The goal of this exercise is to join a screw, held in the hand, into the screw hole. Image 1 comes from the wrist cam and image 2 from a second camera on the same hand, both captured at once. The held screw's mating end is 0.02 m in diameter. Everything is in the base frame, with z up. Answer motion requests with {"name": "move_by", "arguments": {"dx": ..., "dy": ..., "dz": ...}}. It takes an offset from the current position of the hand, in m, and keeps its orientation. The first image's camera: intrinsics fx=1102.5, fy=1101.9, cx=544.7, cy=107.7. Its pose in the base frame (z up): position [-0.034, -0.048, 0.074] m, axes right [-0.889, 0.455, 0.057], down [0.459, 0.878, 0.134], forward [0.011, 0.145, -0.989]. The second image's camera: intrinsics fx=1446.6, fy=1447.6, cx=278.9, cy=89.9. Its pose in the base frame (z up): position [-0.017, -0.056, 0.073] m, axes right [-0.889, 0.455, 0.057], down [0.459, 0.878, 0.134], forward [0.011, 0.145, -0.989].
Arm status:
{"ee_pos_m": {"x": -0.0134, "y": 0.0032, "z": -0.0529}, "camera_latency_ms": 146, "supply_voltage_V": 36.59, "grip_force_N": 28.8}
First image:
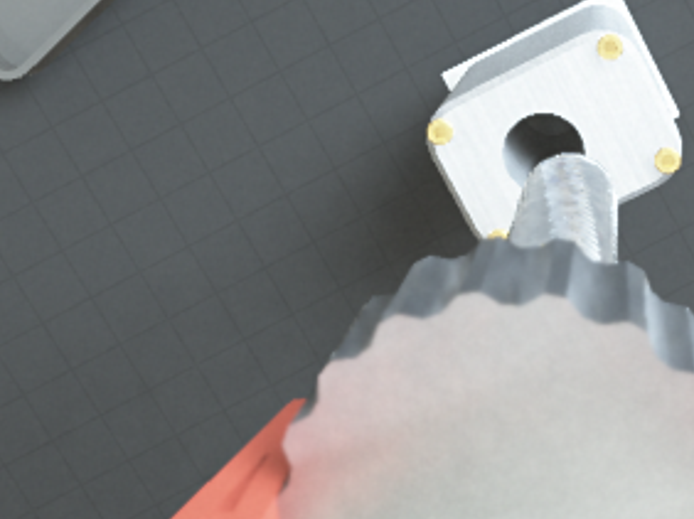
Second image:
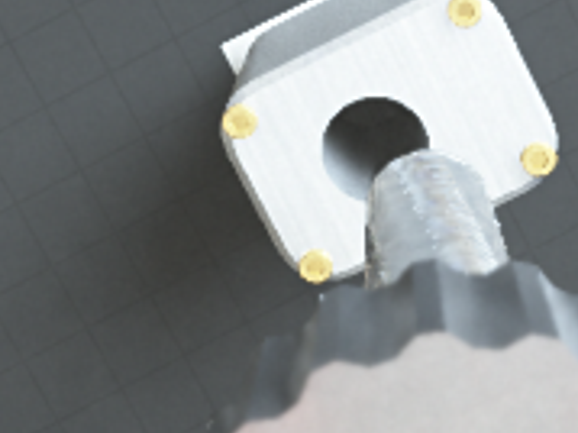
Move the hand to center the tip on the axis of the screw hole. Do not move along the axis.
{"name": "move_by", "arguments": {"dx": 0.0064, "dy": -0.0028, "dz": -0.0007}}
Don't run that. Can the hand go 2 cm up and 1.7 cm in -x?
{"name": "move_by", "arguments": {"dx": -0.0170, "dy": 0.0000, "dz": 0.0200}}
